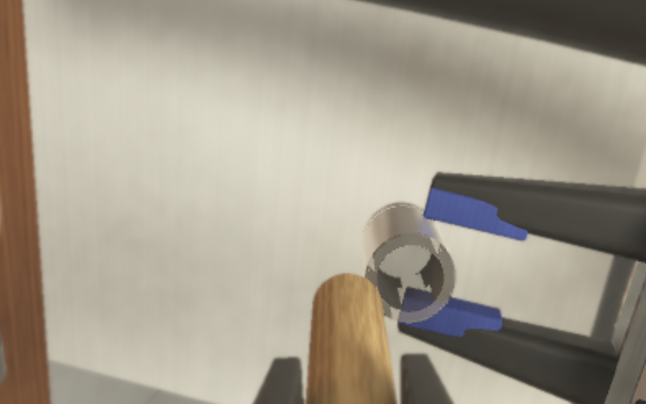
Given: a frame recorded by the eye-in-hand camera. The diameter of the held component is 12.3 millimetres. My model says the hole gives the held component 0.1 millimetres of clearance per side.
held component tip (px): [347, 307]
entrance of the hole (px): [410, 279]
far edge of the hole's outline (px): [414, 311]
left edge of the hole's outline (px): [377, 284]
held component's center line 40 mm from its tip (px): [350, 394]
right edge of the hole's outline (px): [443, 273]
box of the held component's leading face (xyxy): [312, 273, 382, 341]
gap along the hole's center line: 12 mm
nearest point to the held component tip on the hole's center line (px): [414, 296]
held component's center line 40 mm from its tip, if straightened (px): [349, 390]
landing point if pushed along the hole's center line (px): [346, 290]

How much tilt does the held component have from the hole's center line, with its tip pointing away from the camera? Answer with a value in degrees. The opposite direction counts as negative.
-0.8

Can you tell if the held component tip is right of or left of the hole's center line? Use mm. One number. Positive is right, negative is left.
-12

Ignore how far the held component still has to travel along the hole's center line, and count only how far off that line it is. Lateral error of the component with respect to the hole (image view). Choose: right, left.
Left

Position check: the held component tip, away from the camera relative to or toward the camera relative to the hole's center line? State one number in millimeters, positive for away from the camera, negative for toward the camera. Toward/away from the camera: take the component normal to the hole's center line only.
0

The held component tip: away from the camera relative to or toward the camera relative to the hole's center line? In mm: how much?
0 mm
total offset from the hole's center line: 12 mm
